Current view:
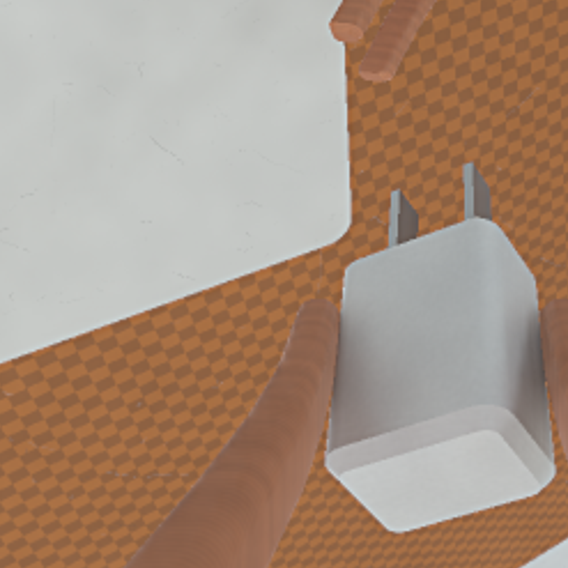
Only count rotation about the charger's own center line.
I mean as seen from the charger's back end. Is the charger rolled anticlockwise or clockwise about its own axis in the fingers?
anticlockwise
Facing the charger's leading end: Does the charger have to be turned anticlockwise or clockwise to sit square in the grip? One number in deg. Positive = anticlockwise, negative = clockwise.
27
